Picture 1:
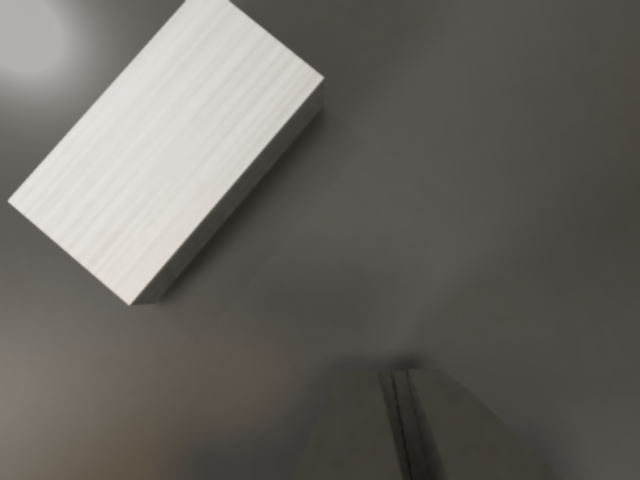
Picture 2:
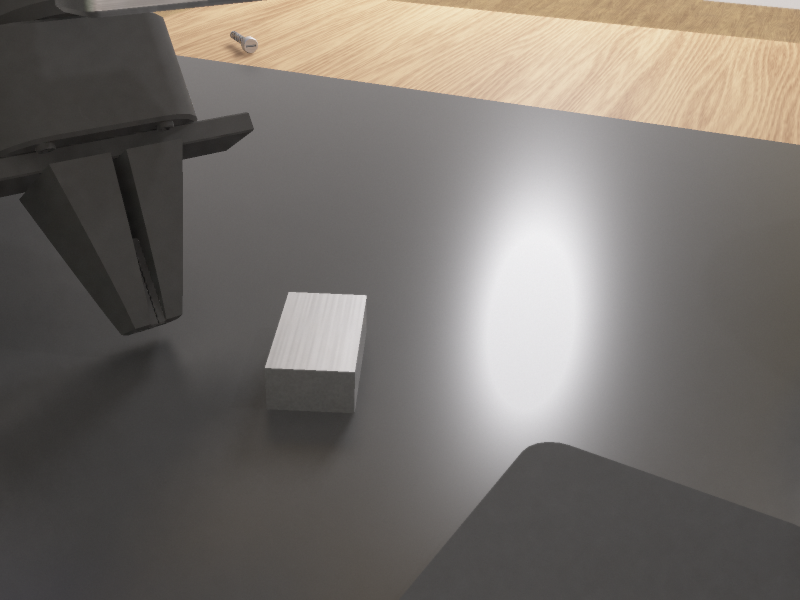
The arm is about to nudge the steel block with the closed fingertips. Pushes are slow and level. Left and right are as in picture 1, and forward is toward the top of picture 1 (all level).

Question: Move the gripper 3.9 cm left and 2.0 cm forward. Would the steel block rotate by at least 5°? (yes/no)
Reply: yes

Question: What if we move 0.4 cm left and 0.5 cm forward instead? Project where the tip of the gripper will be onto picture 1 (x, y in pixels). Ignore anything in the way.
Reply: [365, 369]
